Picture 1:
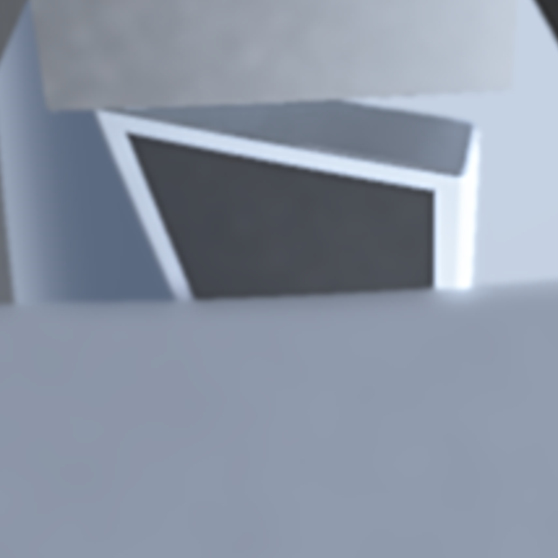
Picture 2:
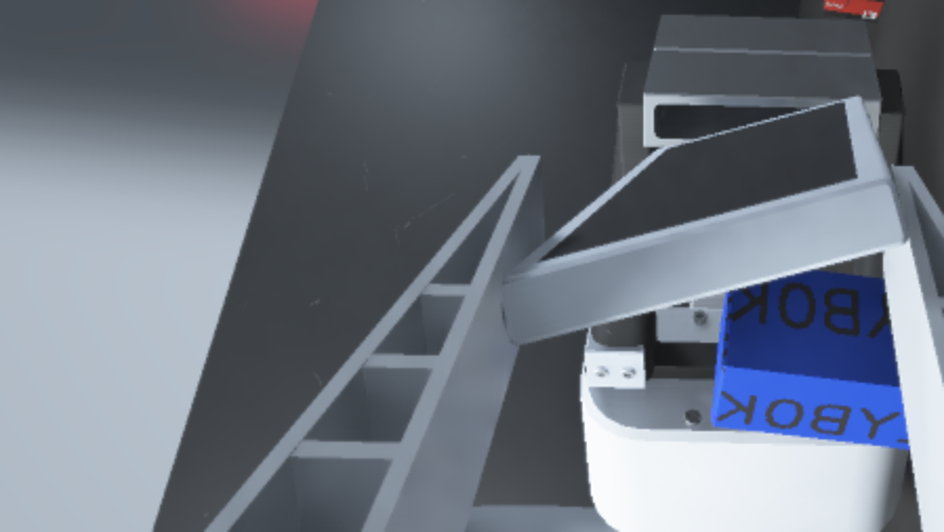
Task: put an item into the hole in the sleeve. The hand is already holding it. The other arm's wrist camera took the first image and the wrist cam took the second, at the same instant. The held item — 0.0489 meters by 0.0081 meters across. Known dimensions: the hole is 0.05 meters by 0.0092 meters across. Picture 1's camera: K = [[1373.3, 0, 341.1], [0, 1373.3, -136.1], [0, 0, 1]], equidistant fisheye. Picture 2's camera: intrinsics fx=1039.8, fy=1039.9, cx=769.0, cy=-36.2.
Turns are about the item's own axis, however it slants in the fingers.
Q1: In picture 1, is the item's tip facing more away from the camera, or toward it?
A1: toward
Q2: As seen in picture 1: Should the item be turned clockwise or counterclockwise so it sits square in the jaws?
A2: counterclockwise
